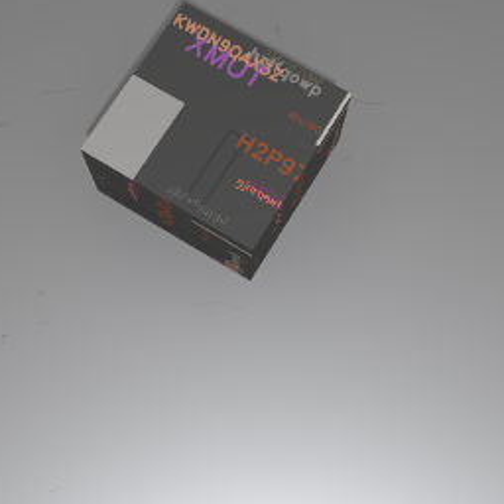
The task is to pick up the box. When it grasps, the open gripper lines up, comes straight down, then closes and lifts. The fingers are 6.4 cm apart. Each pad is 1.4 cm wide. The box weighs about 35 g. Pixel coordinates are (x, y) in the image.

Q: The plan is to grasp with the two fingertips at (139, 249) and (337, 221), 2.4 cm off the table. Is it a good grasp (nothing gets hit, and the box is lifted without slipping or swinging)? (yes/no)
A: no
